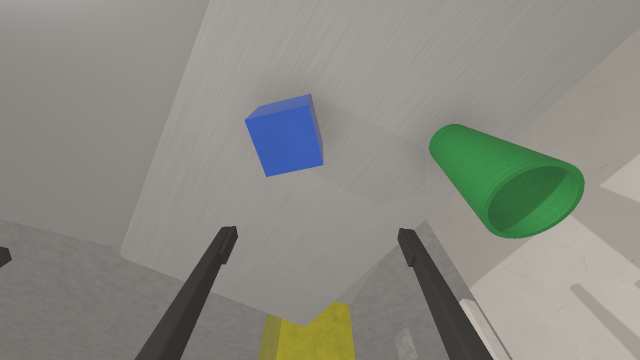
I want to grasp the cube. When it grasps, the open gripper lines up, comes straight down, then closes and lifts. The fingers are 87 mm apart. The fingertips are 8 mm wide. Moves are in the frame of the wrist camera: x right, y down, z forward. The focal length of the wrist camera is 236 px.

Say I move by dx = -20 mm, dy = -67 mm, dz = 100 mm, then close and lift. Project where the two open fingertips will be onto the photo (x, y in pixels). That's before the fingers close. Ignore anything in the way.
[252, 138] and [343, 140]

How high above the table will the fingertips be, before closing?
20 mm

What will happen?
It's held firmly, and lifts cleanly.

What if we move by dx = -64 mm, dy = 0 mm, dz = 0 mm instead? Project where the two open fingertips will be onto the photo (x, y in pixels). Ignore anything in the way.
[118, 231] and [279, 233]

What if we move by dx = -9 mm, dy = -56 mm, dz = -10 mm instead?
[212, 123] and [386, 125]
